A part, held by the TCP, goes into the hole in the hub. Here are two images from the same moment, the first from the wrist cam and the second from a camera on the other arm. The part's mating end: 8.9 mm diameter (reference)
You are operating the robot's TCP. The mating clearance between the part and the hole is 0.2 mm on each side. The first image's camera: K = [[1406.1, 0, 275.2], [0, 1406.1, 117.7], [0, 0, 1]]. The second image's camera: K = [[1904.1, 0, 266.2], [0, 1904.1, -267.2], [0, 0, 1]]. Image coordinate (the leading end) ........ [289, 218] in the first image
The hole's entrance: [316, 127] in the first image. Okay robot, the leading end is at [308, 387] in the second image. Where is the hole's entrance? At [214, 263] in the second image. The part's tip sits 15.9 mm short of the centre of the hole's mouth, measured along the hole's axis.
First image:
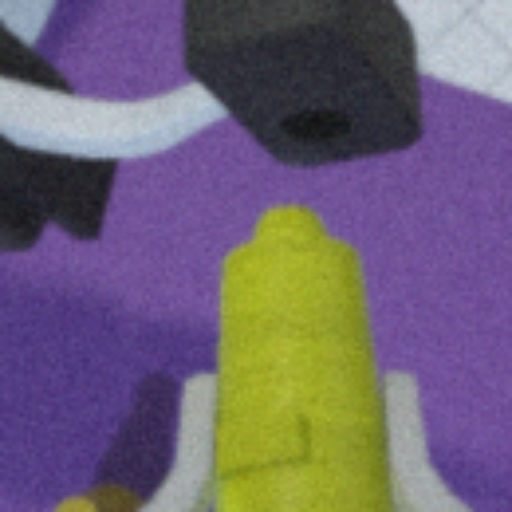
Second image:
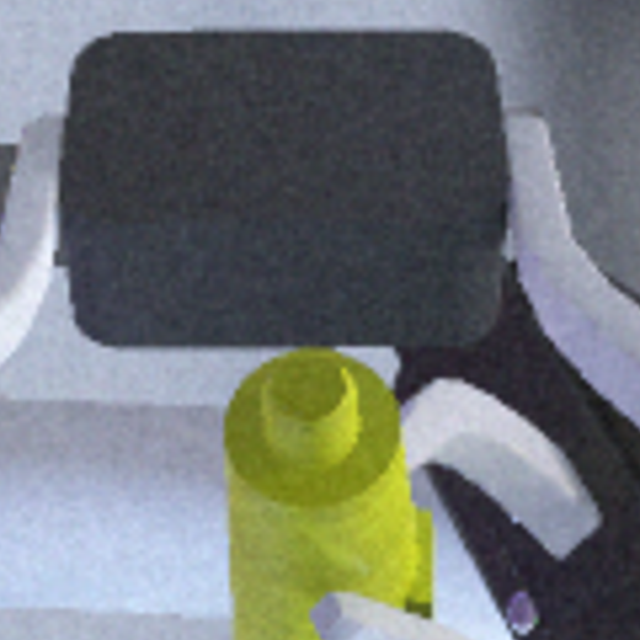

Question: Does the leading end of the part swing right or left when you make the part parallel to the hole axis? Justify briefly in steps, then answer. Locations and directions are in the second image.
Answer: Leading end at [308, 387]
30 mm back along its center line: [324, 561]
If it were straight, that would be at [307, 575]
The difference has a component of 17.3 px right
At about 9.96 px/mm, that's 17.3 / 9.96 = 1.7 mm
Its tail end leans asin(1.7 / 30) = 3° that way, so its leading end points left
=> right
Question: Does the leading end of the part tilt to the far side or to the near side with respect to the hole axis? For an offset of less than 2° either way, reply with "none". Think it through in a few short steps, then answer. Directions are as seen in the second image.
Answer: Leading end at [308, 387]
30 mm back along its center line: [324, 561]
If it were straight, that would be at [307, 575]
The difference has a component of 13.7 px to the far side
At about 9.26 px/mm, that's 13.7 / 9.26 = 1.5 mm
Its tail end leans asin(1.5 / 30) = 3° that way, so its leading end points to the near side
=> near side
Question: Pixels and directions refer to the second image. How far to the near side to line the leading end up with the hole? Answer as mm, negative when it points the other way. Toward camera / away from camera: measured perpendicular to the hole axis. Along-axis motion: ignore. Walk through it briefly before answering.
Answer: The second image: leading end at [308, 387], hole at [214, 263]
The first image: leading end at [289, 218], hole at [316, 127]
Let g be the gap along the axis, d the offset away from the second image's camera, and s the offset to the right in the second image
s ≈ 8.2 mm
In the second image it looks 11.3 mm out along the axis: 0.64 g - 0.77 d + 0.03 s = 11.3
In the first image it looks -3.7 mm across the axis (right is positive): 0.94 d - 0.33 s = -3.7
Solving: g = 16.0 mm, d = -1.1 mm
=> -1.1
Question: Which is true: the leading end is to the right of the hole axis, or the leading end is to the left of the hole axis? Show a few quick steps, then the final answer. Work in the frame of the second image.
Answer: Leading end at [308, 387], hole at [214, 263]
Gap along the axis ≈ 15.9 mm
Pushed straight in, it lands at [308, 271]
Its miss has a component of 94.3 px right
Scale that way ≈ 11.55 px/mm
Offset = 94.3 / 11.55 = 8.2 mm
=> right
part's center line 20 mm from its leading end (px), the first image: [297, 375]
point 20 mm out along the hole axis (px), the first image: [321, 271]
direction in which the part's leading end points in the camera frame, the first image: [-0.05, -0.86, 0.52]
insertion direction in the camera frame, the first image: [-0.02, -0.89, 0.45]
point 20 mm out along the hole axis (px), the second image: [219, 406]
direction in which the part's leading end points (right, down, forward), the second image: [-0.07, -0.79, -0.61]
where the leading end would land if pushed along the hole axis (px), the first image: [285, 102]
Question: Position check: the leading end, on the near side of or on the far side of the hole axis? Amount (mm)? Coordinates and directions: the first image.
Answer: 7.3 mm to the near side
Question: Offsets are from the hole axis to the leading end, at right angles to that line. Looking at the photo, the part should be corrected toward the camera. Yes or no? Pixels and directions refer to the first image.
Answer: No
